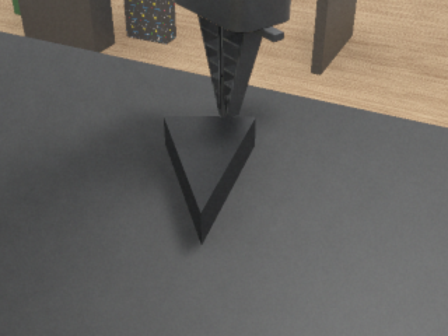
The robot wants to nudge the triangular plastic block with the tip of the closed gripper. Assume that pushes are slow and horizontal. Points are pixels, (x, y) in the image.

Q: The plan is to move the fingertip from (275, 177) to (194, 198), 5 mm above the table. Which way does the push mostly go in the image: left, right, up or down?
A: left

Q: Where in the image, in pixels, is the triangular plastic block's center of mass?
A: (207, 158)

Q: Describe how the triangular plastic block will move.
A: It slides, and turns clockwise by about 30° (seen from above).
